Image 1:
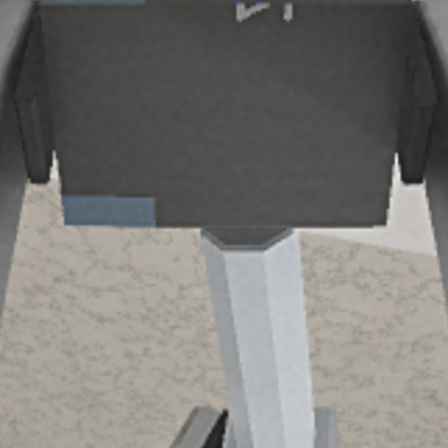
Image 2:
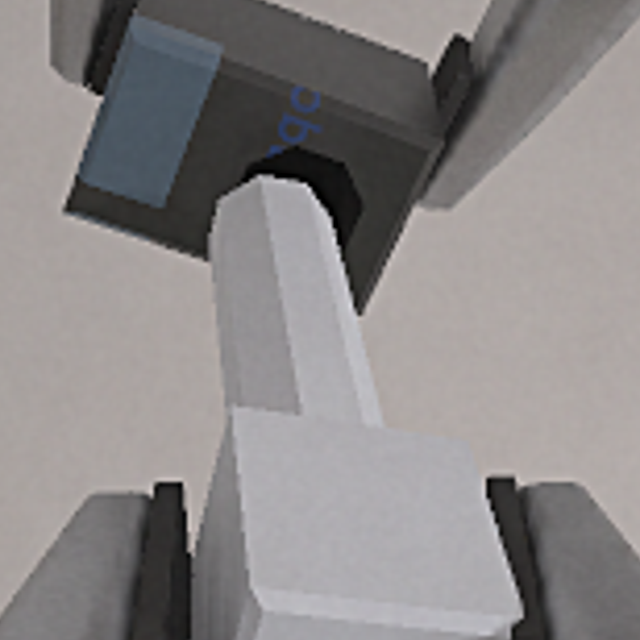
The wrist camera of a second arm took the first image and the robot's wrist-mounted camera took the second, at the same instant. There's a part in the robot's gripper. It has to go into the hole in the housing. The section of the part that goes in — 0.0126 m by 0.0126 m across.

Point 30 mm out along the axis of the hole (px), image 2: [293, 330]
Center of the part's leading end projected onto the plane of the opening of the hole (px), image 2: [271, 197]
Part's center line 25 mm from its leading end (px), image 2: [290, 343]
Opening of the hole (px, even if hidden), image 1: [274, 166]
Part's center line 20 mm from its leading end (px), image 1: [261, 320]
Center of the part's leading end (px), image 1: [248, 217]
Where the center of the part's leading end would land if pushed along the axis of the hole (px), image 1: [249, 167]
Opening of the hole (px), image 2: [297, 207]
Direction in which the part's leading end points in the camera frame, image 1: [-0.11, -0.87, -0.48]

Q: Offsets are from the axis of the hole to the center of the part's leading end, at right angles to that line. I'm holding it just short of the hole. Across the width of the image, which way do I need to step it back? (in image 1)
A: To the right.

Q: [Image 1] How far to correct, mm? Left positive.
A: -3.2 mm

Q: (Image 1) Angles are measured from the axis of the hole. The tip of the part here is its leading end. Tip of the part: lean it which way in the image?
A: Right

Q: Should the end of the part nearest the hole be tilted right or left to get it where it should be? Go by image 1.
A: right
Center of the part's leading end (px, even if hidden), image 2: [269, 227]
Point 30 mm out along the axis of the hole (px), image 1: [267, 326]
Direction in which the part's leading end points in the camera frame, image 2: [-0.11, -0.62, 0.77]
